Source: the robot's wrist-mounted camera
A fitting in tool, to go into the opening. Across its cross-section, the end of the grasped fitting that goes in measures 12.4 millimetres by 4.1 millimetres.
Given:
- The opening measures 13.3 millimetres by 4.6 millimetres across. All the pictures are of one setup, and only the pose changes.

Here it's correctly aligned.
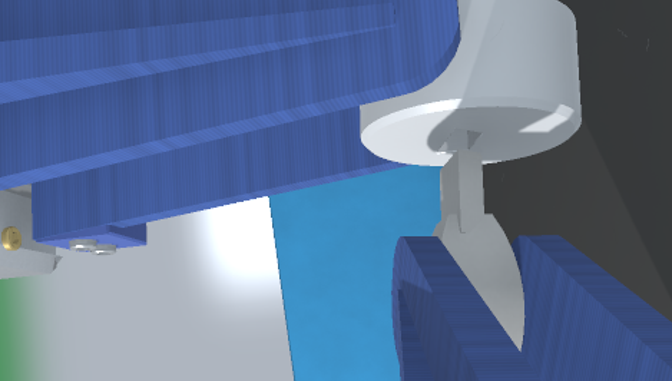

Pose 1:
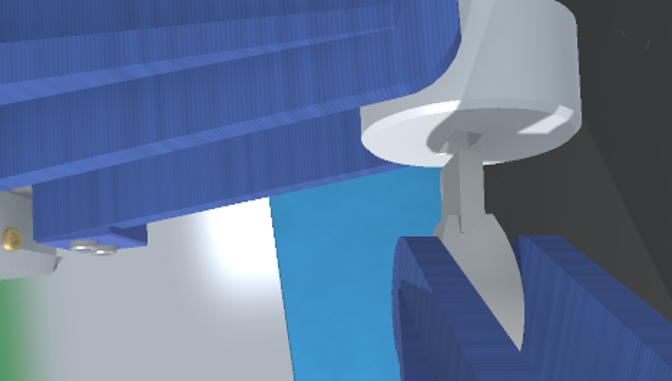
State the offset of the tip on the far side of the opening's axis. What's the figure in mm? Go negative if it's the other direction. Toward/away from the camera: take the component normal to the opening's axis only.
0
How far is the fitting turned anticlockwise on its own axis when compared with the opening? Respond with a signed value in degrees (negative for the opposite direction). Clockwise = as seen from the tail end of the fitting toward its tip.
0.0
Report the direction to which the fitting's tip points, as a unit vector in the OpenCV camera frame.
[-0.01, -0.99, 0.11]
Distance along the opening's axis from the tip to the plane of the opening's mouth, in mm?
3 mm

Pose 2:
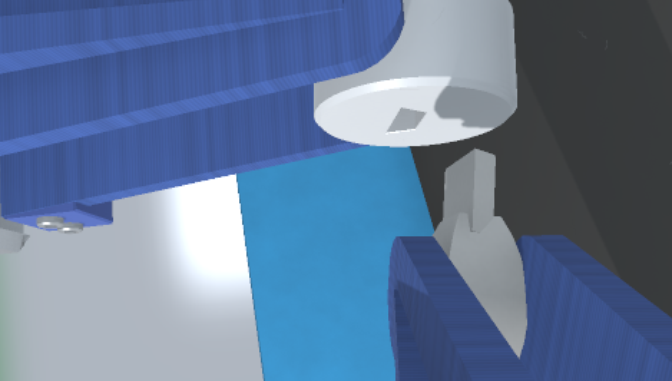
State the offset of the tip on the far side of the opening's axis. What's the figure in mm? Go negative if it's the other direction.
-6
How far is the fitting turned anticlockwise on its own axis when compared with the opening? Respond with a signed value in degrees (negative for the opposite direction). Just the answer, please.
-5.6
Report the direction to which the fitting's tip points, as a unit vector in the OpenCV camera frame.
[0.06, -0.99, 0.12]
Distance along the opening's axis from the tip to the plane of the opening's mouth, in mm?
9 mm

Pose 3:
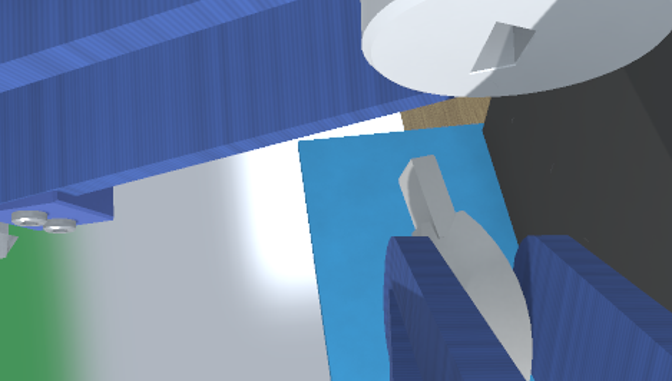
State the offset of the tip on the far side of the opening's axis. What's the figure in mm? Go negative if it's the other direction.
33
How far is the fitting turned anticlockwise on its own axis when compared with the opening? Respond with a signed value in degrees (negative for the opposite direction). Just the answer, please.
-2.9
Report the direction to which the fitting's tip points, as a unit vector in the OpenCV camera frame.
[-0.32, -0.94, 0.10]
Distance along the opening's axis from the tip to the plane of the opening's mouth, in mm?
3 mm

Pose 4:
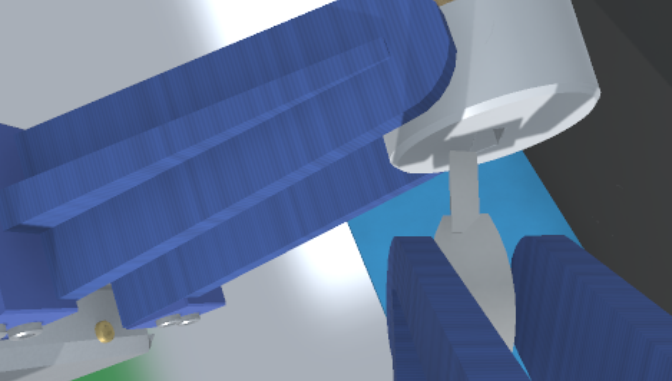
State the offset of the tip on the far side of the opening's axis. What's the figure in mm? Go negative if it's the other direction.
-3
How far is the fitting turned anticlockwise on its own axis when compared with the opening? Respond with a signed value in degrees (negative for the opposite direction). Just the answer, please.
3.8
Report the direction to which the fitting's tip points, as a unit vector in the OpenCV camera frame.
[-0.02, -0.99, 0.11]
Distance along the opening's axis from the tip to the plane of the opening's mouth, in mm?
2 mm

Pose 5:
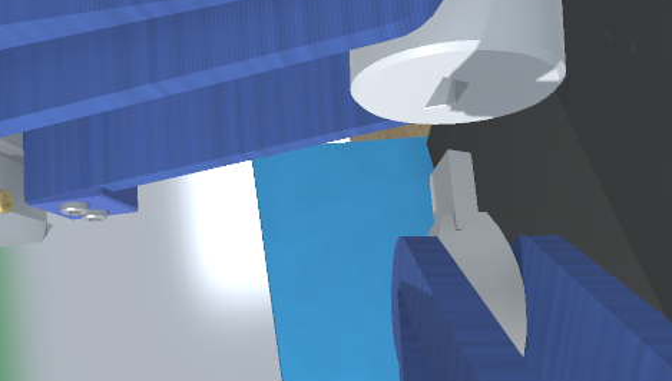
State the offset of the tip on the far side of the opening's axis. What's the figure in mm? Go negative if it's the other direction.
0
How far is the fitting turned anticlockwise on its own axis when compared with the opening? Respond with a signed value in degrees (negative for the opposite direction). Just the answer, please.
-0.5
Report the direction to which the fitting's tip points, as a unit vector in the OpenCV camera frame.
[-0.07, -0.98, 0.19]
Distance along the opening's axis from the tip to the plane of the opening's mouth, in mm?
11 mm

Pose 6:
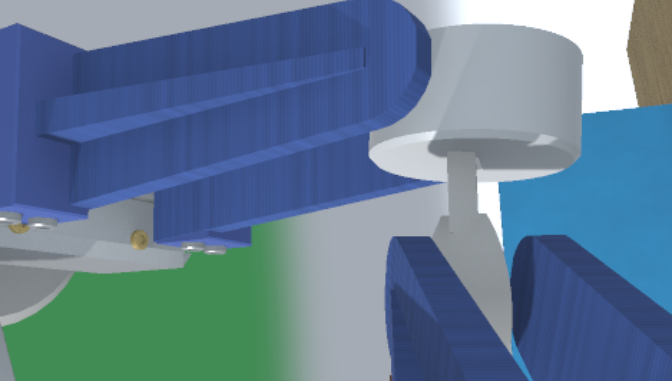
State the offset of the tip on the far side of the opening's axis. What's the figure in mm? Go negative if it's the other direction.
-5
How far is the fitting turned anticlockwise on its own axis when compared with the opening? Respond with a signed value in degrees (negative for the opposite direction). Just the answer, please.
-3.0
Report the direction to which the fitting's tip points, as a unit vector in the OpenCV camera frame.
[-0.02, -0.99, 0.11]
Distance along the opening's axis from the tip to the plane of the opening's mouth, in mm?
1 mm

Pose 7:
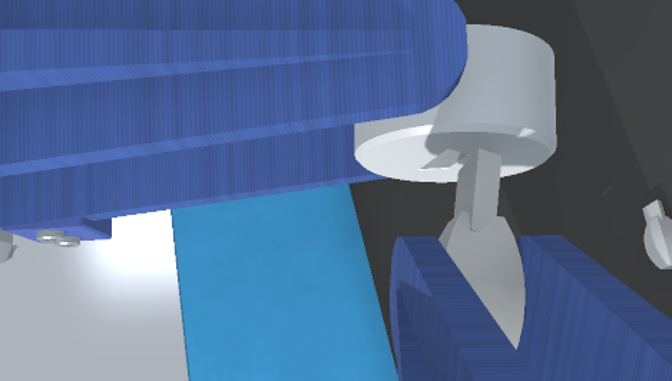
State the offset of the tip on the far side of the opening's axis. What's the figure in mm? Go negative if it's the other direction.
-9
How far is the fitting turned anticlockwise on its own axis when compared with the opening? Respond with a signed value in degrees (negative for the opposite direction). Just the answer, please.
9.1
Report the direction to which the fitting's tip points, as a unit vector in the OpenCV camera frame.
[0.12, -0.98, 0.13]
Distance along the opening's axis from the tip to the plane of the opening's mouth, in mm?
3 mm
